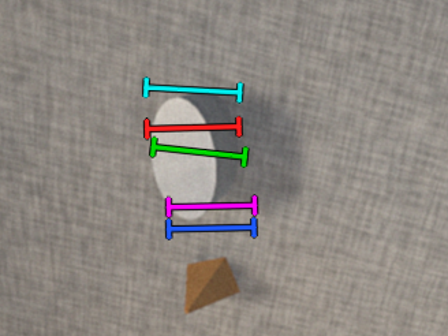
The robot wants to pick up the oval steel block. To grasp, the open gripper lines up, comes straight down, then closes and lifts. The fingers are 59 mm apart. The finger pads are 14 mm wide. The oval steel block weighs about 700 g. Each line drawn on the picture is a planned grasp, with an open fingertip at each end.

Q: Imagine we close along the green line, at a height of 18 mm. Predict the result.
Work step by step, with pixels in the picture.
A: Open fingertips: (153, 147) and (244, 157)
Way in: clear.
The fingers overlap it by 21 mm from their tips.
Width at the pads: 38 mm
Once gripped, the pads press on it head-on.
Weight: about 700 g
Center of mass: (197, 154), 1 mm horizontally from the middle of where it's gripped
The pads can hold that.
Answer: It's held firmly, and lifts cleanly.
